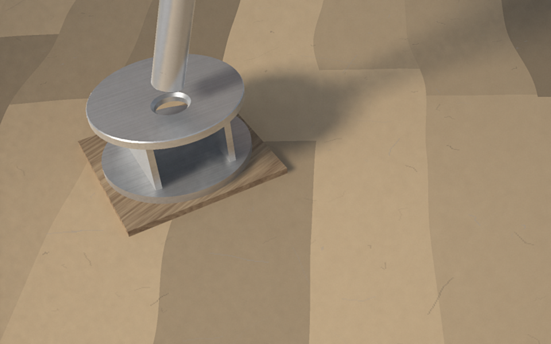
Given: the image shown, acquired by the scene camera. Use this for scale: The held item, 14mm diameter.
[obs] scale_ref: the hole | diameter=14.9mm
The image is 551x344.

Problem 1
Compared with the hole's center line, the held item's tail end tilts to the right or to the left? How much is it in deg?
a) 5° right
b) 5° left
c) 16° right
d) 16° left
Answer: c
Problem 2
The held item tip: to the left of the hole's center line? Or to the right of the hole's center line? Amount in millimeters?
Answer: right, 0.3 mm
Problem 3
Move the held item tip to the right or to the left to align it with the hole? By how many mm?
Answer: left, 0.3 mm
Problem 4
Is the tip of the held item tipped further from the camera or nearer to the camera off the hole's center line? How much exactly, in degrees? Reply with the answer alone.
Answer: 0°
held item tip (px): [167, 85]
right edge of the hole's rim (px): [187, 100]
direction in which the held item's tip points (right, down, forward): [-0.18, 0.80, 0.57]
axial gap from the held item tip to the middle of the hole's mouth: 9.2 mm
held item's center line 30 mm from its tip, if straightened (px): [154, 21]
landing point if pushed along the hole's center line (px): [171, 103]
